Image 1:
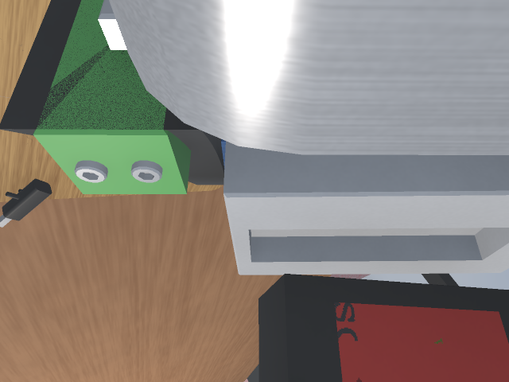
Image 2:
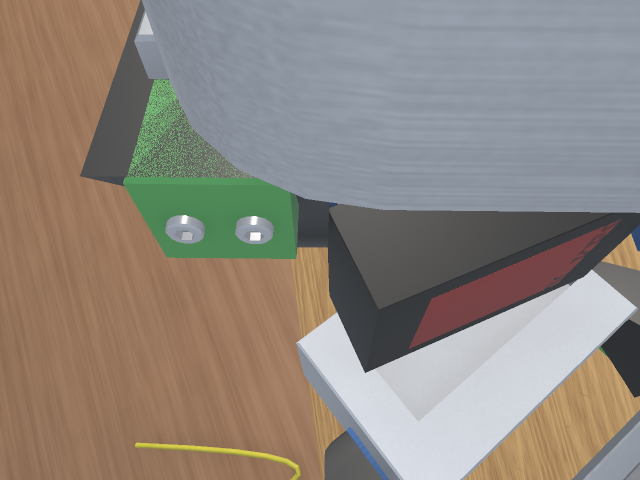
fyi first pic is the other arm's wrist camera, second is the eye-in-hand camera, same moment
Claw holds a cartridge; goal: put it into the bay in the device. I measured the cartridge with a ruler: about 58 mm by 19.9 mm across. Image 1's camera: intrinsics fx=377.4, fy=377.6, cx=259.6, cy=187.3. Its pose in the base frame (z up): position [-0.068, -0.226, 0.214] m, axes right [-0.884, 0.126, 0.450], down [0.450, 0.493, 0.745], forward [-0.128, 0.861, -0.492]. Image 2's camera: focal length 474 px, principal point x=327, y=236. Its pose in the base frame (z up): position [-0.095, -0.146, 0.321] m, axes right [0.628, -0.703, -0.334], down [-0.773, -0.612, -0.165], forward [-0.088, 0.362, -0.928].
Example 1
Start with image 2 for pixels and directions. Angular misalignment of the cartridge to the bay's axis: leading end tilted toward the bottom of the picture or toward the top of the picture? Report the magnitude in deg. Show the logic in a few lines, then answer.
Leading end at x=457, y=286
30 mm back along its center line: x=493, y=220
If it were straight, that would be at x=493, y=220
The difference has a component of 0.0 px toward the top of the picture
At about 4.73 px/mm, that's 0.0 / 4.73 = 0.0 mm
Its back end leans asin(0.0 / 30) = 0° that way
Answer: 0°

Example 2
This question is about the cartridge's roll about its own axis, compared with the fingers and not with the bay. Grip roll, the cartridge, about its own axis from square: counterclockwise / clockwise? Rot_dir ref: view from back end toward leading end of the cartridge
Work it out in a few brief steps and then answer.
Across its leading end, its midline runs from x=436, y=252 to x=479, y=323
Square in the fingers, that would run from x=451, y=249 to x=462, y=326
So it's rolled about 23° counterclockwise
Answer: Counterclockwise

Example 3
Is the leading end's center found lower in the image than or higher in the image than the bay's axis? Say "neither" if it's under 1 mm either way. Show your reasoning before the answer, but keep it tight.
Leading end at x=457, y=286, bay at x=475, y=312
Gap along the axis ≈ 9.4 mm
Pushed straight in, it lands at x=449, y=301
Its miss has a component of 11.2 px toward the top of the picture
Scale that way ≈ 3.74 px/mm
Offset = 11.2 / 3.74 = 3.0 mm
Answer: Higher

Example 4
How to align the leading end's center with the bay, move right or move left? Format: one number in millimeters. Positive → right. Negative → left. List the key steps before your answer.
Leading end at x=457, y=286, bay at x=475, y=312
Gap along the axis ≈ 9.4 mm
Pushed straight in, it lands at x=449, y=301
Its miss has a component of 24.6 px left
Scale that way ≈ 3.94 px/mm
Offset = 24.6 / 3.94 = 6.2 mm
Answer: 6.2

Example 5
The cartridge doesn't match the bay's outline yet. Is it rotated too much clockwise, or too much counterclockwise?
It's rotated too much clockwise.

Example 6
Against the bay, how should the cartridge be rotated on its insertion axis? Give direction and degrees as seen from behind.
Anticlockwise 15°

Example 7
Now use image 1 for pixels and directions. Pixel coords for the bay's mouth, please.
x=377, y=246

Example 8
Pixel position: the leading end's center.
x=390, y=294

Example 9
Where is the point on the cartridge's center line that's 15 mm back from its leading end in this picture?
x=402, y=365

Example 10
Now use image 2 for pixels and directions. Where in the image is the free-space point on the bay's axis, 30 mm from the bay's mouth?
x=513, y=258

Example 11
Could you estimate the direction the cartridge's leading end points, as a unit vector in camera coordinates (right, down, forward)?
[0.02, 0.49, 0.87]

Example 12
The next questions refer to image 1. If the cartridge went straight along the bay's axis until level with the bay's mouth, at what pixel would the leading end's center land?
x=383, y=255
